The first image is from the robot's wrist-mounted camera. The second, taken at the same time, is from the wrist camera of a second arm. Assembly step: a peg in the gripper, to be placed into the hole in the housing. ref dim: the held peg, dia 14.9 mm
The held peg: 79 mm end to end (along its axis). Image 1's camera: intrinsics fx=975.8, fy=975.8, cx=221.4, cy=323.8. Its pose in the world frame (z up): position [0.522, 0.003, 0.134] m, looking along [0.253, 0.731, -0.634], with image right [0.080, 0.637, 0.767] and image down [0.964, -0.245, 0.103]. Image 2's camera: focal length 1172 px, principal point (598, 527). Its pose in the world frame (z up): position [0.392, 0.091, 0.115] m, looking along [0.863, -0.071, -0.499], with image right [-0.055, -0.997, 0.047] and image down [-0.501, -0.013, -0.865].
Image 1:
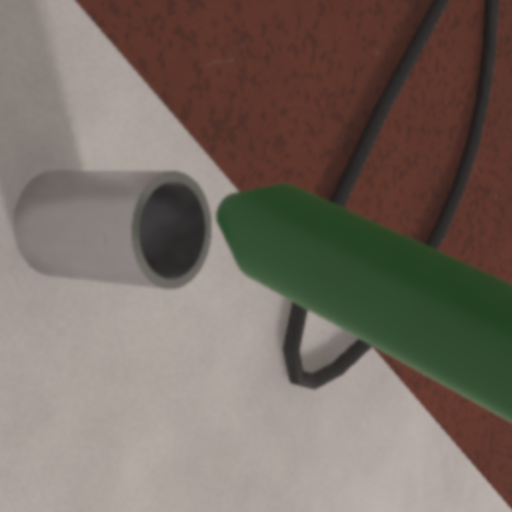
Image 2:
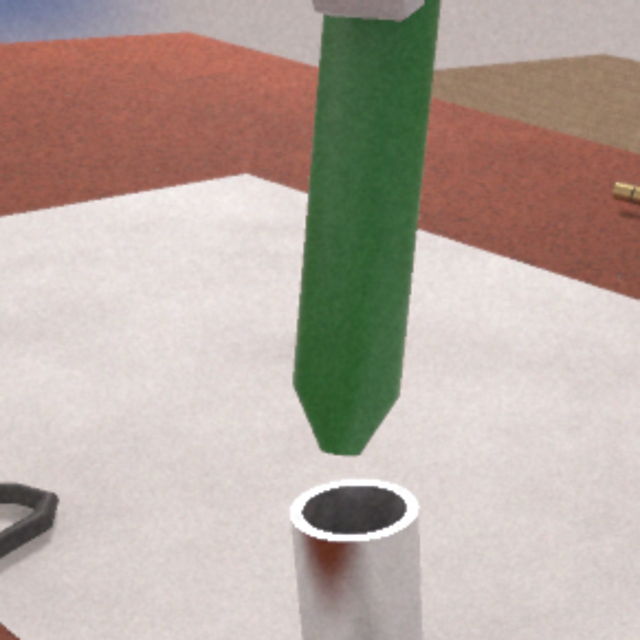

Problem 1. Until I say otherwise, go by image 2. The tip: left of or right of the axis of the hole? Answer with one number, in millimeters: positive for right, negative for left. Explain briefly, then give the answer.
Tip at (340, 452), hole at (354, 508)
Gap along the axis ≈ 11.1 mm
Pushed straight in, it lands at (345, 519)
Its miss has a component of 10.1 px left
Scale that way ≈ 6.92 px/mm
Offset = 10.1 / 6.92 = 1.5 mm
So: -1.5

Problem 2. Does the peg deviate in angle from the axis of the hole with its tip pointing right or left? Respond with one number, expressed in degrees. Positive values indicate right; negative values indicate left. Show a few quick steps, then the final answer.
Tip at (340, 452)
50 mm back along its center line: (375, 82)
If it were straight, that would be at (314, 79)
The difference has a component of 62.9 px right
At about 8.05 px/mm, that's 62.9 / 8.05 = 7.8 mm
Its tail end leans asin(7.8 / 50) = 9° that way, so its tip points left
So: -9

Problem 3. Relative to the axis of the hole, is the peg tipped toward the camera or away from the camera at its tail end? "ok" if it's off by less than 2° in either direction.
Away

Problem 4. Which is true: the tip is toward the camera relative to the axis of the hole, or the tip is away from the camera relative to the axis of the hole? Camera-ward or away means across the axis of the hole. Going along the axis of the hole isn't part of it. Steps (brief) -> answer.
Image 2: tip at (340, 452), hole at (354, 508)
Image 1: tip at (229, 210), hole at (173, 230)
Let g be the gap along the axis, d the offset away from image 2's camera, and s the offset to the right in image 2
s ≈ -1.5 mm
In image 2 it looks 8.1 mm out along the axis: 0.87 g + 0.48 d = 8.1
In image 1 it looks -3.5 mm across the axis (down is positive): 0.93 d + 0.36 s = -3.5
Solving: g = 11.1 mm, d = -3.2 mm
So: Toward

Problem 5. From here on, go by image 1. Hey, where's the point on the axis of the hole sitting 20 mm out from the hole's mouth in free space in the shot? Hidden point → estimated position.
(274, 236)

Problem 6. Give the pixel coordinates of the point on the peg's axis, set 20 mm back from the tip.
(328, 260)

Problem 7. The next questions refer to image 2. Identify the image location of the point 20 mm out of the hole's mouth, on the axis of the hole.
(346, 384)

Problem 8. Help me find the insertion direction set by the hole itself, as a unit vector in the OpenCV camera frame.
[-0.05, 0.87, 0.50]

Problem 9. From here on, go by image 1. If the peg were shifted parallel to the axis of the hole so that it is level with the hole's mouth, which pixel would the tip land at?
(175, 208)

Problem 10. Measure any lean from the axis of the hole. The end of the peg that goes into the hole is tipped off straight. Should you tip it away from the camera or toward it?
toward

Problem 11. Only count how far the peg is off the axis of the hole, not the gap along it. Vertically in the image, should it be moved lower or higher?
Lower
